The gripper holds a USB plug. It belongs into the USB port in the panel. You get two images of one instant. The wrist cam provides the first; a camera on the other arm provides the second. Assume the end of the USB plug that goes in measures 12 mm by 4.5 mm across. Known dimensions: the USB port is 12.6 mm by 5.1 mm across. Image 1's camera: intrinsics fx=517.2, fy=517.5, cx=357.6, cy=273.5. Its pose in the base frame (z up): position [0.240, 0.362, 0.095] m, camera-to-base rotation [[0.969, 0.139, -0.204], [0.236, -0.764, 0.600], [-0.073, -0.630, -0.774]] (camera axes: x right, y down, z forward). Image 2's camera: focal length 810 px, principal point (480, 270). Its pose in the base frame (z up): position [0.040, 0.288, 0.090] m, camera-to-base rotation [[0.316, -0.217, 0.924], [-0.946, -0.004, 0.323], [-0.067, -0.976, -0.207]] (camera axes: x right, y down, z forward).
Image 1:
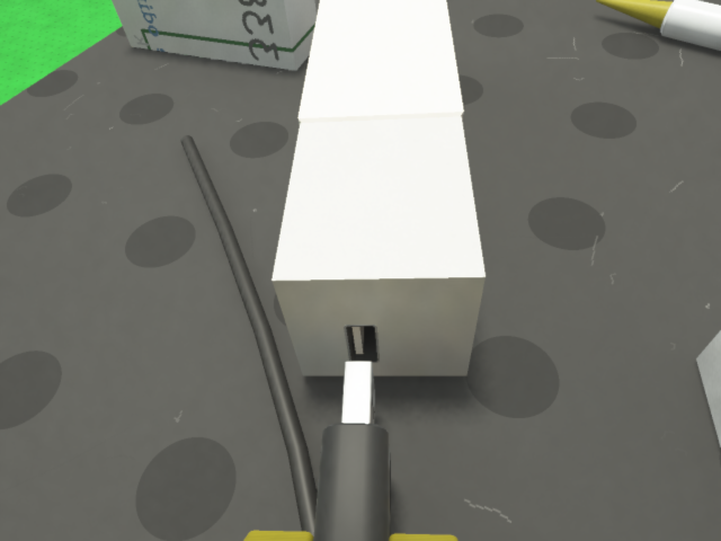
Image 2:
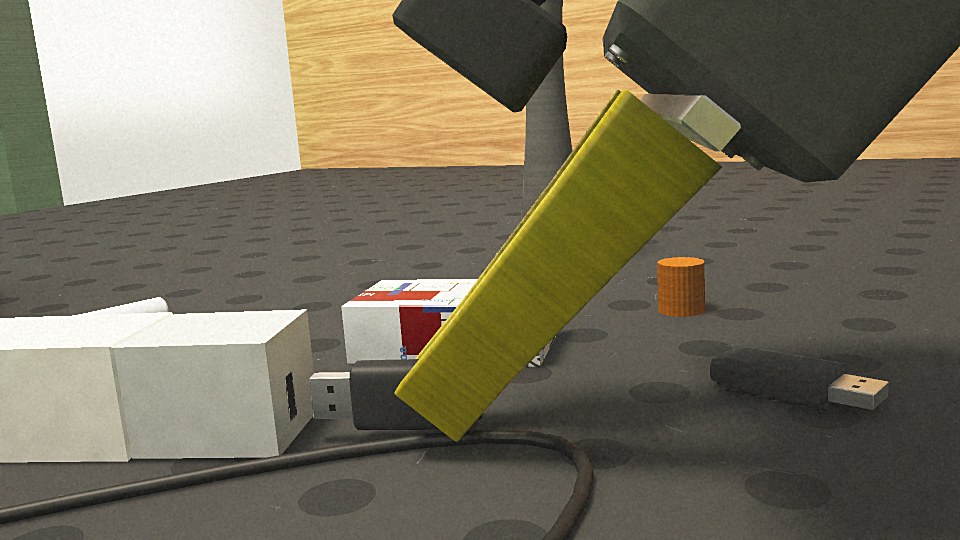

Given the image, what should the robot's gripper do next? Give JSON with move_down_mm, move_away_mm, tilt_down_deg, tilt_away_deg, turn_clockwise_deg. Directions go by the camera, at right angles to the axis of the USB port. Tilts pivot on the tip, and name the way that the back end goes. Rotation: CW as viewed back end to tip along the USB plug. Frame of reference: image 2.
{"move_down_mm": -0.1, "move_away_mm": 0.1, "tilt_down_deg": 0, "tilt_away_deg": 0, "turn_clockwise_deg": 0}

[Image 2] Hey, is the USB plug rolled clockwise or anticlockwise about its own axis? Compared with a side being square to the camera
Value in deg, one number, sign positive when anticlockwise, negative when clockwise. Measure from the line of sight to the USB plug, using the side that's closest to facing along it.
21

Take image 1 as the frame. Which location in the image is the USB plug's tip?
(361, 377)

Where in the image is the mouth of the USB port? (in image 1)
(362, 344)

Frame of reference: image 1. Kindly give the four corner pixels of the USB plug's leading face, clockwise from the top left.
(345, 360), (371, 360), (375, 392), (351, 392)

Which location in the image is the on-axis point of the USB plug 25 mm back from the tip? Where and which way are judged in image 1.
(354, 532)

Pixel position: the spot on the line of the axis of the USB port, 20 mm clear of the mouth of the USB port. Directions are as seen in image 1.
(358, 452)

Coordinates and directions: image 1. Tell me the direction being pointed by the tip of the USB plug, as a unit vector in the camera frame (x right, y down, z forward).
[0.04, -0.78, 0.63]

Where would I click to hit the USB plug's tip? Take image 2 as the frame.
(313, 395)

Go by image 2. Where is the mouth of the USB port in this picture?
(290, 396)

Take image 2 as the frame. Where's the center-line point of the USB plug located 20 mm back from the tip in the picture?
(384, 394)

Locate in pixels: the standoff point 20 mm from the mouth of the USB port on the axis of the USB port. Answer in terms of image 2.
(361, 394)

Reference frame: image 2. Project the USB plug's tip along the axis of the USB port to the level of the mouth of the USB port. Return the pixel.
(290, 396)

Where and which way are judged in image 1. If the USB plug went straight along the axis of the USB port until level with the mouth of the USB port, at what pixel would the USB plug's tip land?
(362, 344)
